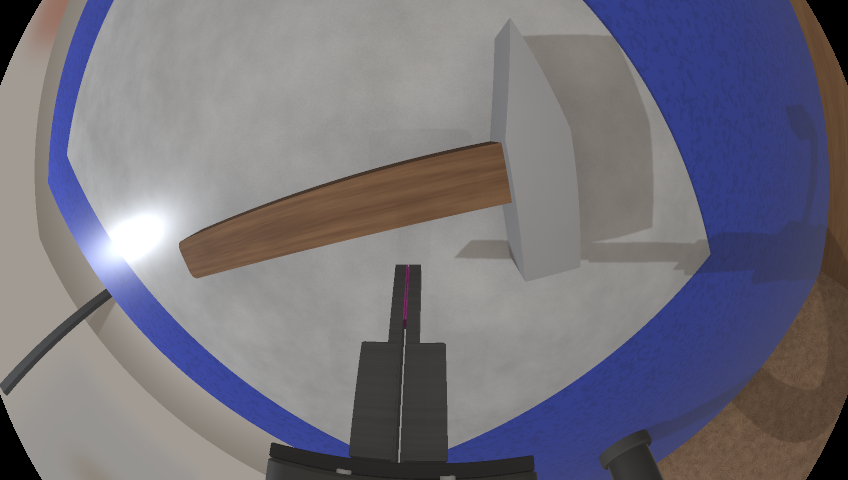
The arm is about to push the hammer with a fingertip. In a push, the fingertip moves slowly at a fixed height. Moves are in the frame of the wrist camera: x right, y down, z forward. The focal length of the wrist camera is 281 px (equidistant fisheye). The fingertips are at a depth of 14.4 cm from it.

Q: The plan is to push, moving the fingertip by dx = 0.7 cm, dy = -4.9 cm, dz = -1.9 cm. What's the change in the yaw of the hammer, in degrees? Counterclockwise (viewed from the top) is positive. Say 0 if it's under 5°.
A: -24
